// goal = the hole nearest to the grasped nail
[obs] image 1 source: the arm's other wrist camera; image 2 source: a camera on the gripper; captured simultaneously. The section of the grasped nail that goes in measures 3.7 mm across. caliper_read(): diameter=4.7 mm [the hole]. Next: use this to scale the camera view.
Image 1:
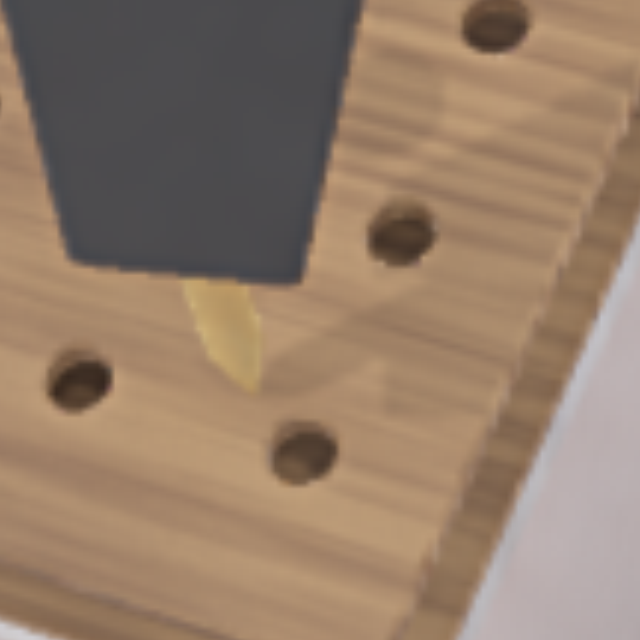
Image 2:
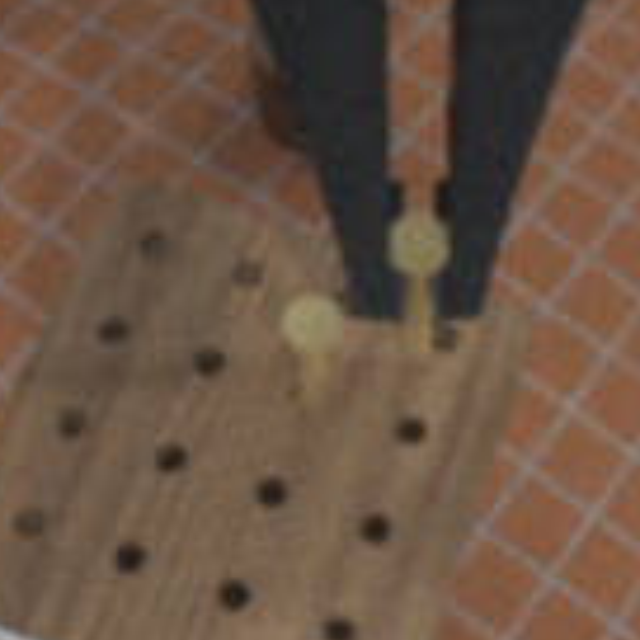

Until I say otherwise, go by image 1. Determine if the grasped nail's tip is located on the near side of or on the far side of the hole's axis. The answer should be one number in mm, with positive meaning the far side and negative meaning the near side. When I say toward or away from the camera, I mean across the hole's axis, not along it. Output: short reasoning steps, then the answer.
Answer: Image 1: tip at (253, 391), hole at (301, 449)
Image 2: tip at (418, 357), hole at (444, 338)
Let g be the gap along the axis, d the offset away from image 1's camera, and s the offset to the right in image 1
s ≈ -1.6 mm
In image 1 it looks 4.6 mm out along the axis: 0.46 g + 0.89 d + 0.01 s = 4.6
In image 2 it looks -4.1 mm out along the axis: 0.43 g - 0.59 d + 0.68 s = -4.1
Solving: g = 0.1 mm, d = 5.2 mm
Final answer: 5.2
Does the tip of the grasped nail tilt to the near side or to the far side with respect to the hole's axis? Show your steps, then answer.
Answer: If it were straight, the grasped nail would be seen about 29° from end-on
It's seen about 36° from end-on
Its top leans 36 - 29 = 7° to the far side, so its tip points to the near side
Final answer: near side
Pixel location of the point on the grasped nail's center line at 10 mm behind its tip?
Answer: (220, 300)
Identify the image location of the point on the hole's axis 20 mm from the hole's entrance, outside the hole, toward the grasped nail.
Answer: (245, 296)
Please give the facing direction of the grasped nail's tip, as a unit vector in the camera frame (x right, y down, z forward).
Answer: [0.22, 0.36, 0.90]
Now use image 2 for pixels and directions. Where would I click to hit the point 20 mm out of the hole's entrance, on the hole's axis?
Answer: (463, 282)
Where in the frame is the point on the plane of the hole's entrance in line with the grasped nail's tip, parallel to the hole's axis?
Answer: (418, 357)
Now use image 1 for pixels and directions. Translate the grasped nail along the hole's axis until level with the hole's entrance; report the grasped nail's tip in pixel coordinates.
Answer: (253, 392)
